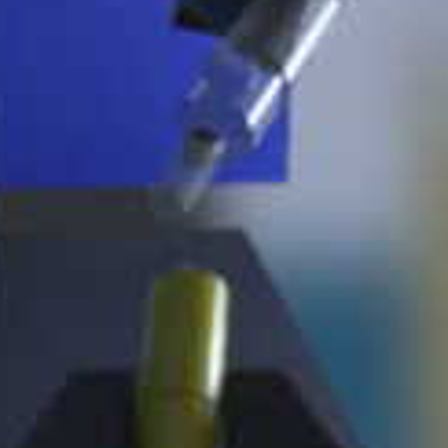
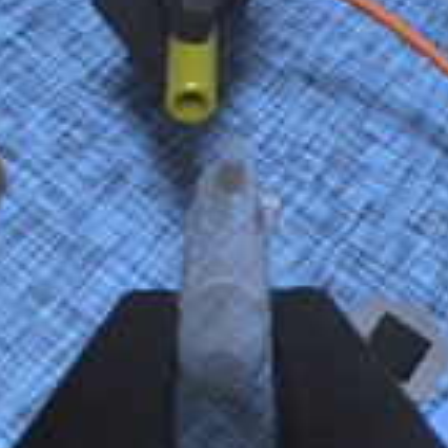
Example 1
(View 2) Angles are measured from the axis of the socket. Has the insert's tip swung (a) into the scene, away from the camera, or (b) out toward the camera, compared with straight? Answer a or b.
a
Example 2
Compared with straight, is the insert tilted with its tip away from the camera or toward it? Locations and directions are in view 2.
It's tilted with its tip away from the camera.
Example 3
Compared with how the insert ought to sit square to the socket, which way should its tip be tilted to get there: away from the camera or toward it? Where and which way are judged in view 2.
Toward it
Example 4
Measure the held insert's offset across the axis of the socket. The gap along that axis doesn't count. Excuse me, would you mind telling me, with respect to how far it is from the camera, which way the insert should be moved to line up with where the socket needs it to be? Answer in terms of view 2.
Nearer the camera
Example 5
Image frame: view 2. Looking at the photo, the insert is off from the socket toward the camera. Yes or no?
No
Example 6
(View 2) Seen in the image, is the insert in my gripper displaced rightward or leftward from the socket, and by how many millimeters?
Rightward, 6.8 mm
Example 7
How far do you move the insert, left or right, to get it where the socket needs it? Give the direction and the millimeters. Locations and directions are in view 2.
6.8 mm left
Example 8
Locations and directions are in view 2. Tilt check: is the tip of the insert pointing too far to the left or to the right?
right
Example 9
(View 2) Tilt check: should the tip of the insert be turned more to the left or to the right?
left
